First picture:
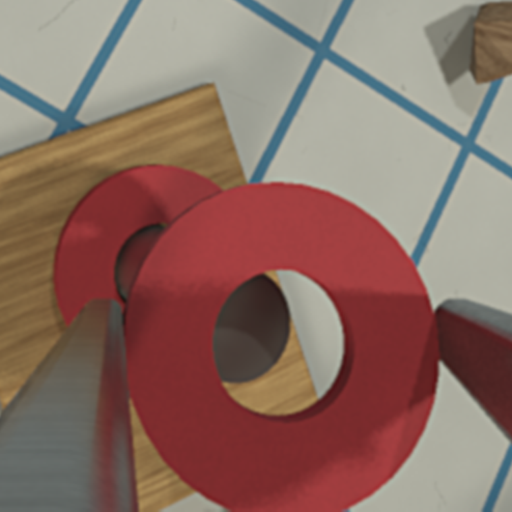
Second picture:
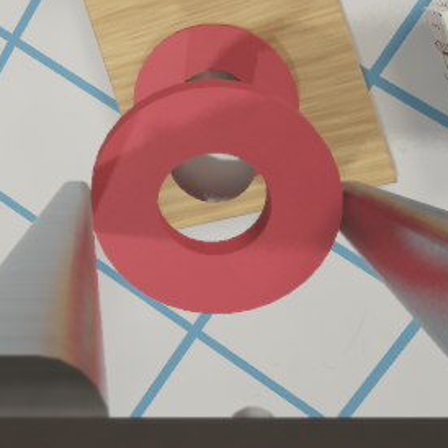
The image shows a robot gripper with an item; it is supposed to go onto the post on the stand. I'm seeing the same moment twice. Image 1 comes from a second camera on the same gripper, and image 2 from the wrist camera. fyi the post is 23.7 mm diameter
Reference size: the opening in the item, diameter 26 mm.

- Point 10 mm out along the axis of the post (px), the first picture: (259, 338)
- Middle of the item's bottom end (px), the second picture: (210, 192)

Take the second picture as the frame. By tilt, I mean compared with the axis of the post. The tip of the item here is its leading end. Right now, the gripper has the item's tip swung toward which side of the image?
Left

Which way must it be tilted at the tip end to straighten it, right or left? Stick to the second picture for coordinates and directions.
right

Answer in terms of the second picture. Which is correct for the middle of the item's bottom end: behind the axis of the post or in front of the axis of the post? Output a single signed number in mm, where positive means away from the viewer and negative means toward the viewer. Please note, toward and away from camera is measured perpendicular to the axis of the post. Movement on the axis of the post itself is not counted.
1.9

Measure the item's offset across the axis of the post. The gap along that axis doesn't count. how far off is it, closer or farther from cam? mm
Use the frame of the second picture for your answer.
farther, 1.9 mm
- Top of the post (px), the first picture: (238, 324)

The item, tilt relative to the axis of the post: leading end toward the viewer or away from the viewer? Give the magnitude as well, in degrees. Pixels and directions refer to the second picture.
Toward, 7°
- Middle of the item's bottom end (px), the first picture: (275, 340)
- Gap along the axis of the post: 17.5 mm
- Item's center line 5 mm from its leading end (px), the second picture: (214, 204)

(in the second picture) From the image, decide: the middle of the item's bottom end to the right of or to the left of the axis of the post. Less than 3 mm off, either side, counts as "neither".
neither
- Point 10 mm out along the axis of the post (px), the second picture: (210, 173)
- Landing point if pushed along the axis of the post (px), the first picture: (237, 315)
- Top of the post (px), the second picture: (211, 159)
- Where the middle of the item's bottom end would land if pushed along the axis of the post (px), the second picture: (212, 166)

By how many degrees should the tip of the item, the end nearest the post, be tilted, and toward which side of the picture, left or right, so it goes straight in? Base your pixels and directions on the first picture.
9° to the left

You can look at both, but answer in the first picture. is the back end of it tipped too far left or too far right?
left
